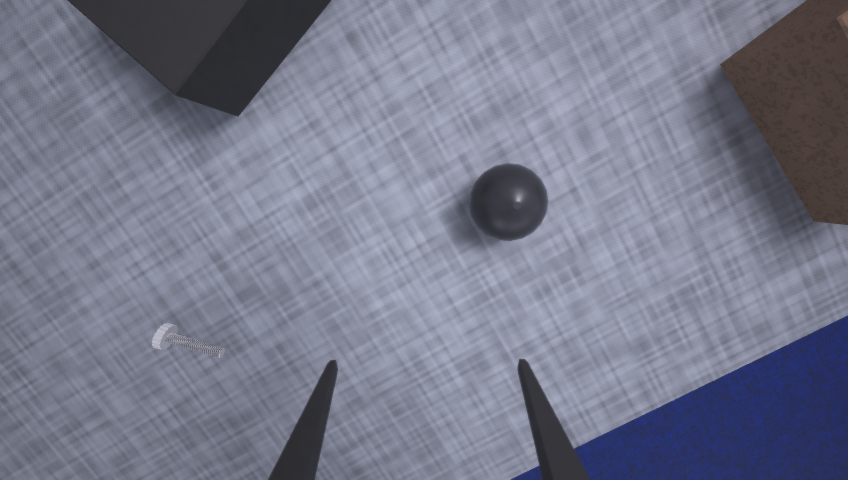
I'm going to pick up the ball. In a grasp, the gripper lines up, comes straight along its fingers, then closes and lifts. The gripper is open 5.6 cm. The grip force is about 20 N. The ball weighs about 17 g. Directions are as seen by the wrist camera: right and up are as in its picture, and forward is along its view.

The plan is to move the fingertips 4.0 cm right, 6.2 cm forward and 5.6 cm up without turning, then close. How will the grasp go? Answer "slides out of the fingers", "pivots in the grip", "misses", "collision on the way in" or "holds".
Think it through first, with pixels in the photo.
Open fingertips: [451, 202] and [567, 201]
Their height above the table: 2.4 cm
Way in: clear.
The fingers overlap it by 1.5 cm from their tips.
Width at the pads: 3.6 cm
Once gripped, the pads press on it about 10° from head-on.
Weight: about 17 g
Center of mass: [507, 202]
The pads can hold that.
Answer: holds
